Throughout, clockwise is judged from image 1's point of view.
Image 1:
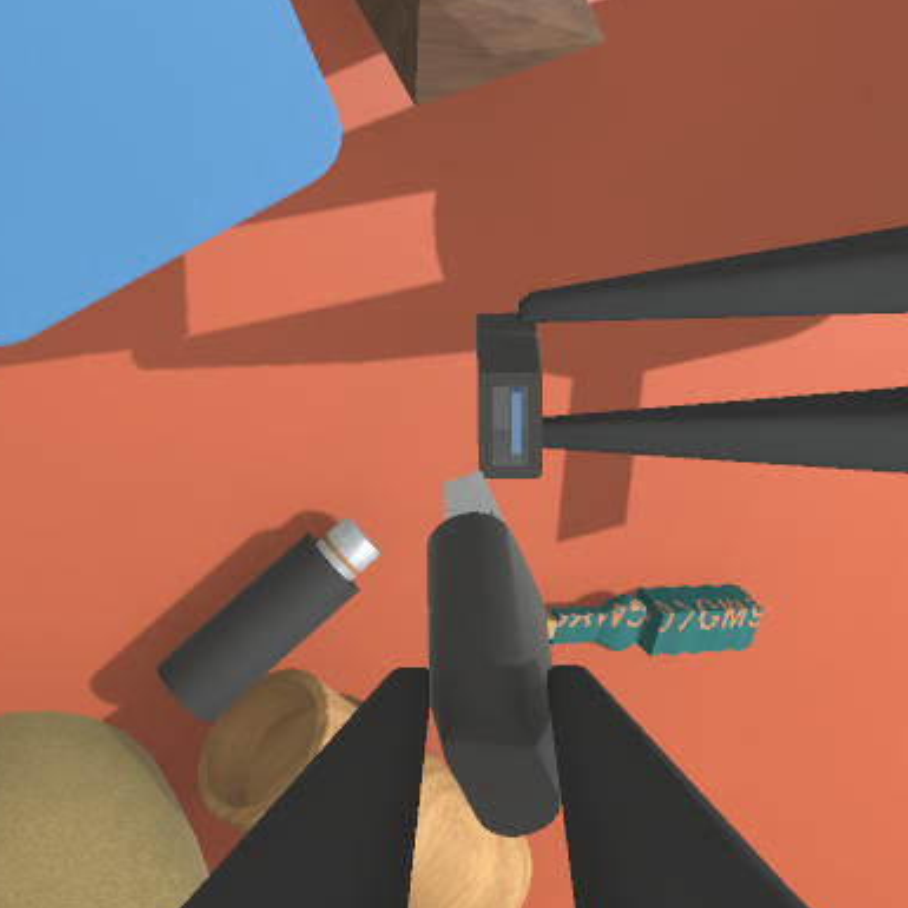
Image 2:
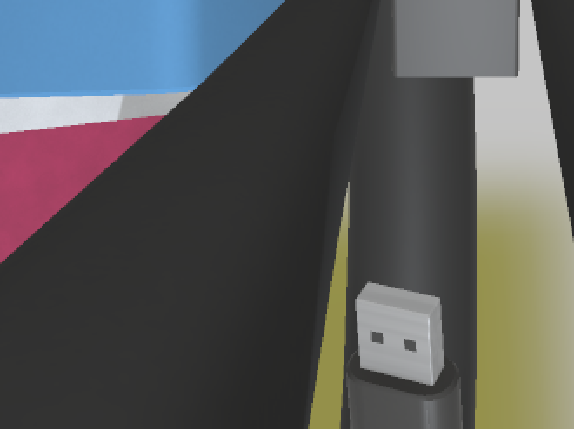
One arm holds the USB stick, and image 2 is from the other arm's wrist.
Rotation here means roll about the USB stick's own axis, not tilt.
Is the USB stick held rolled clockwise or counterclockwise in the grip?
Counterclockwise
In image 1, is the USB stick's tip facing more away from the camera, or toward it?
Away
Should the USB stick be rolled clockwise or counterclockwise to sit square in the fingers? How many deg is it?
21° clockwise
